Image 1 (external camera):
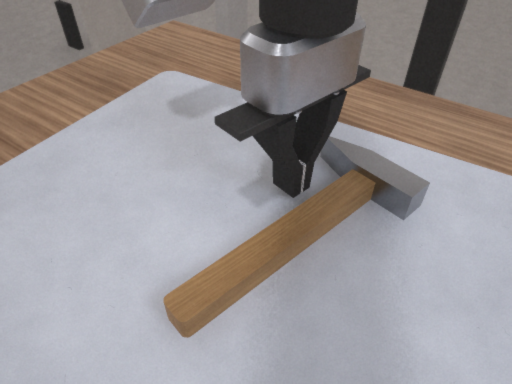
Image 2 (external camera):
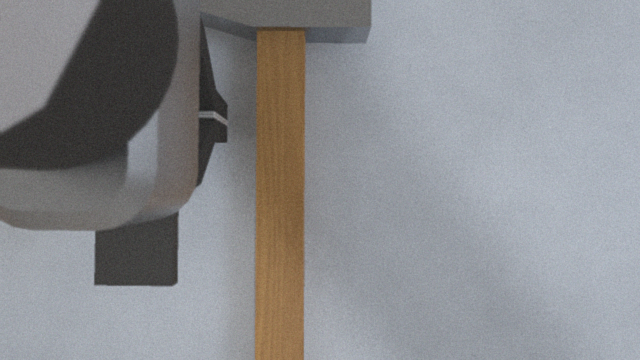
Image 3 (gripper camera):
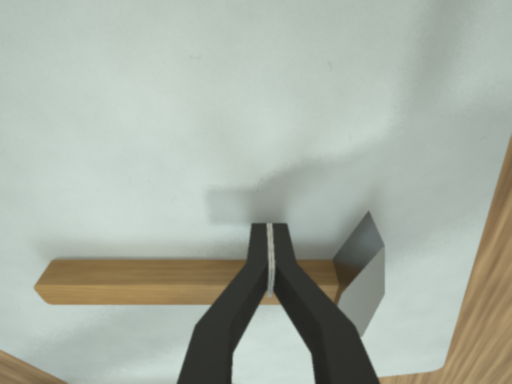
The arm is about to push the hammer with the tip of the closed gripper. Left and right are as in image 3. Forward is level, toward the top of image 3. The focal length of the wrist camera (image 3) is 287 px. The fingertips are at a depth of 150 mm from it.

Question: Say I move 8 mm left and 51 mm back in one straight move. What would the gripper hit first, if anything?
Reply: The hammer
